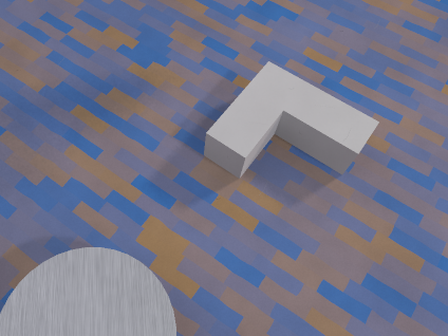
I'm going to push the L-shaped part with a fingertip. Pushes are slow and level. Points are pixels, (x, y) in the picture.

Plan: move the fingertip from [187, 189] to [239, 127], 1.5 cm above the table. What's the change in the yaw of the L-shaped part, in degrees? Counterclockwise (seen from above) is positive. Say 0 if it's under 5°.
-14
